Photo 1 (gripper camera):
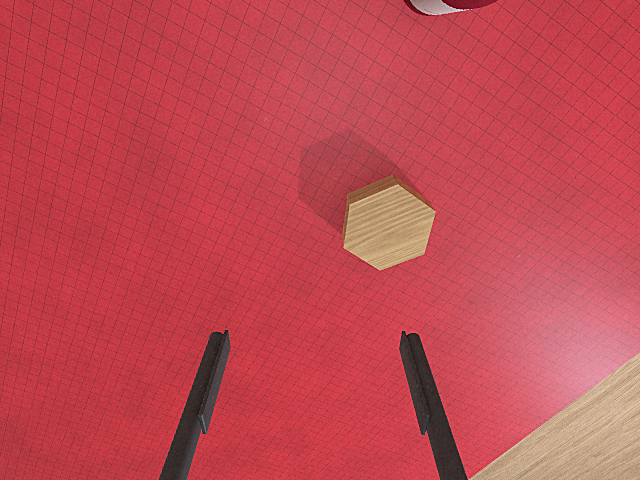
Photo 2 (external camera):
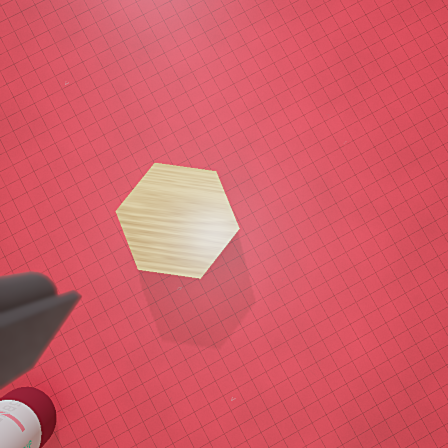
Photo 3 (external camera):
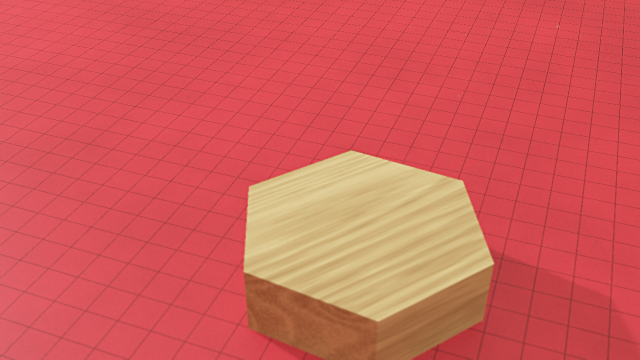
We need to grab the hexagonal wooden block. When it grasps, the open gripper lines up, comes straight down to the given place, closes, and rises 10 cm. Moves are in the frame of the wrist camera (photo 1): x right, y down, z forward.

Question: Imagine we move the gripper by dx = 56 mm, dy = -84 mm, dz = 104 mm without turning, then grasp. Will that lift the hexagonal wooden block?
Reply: No

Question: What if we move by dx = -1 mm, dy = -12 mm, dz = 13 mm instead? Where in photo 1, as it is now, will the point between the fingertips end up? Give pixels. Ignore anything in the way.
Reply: (312, 306)

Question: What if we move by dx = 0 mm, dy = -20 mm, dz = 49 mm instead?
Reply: (316, 279)

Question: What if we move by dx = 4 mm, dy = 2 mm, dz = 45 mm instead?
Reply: (323, 321)

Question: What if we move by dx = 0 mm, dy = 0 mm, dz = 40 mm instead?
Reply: (316, 318)

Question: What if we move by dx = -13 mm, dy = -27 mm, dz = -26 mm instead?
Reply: (276, 283)

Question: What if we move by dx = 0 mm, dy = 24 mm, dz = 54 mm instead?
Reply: (316, 356)

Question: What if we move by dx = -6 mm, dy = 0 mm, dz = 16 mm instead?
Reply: (303, 329)
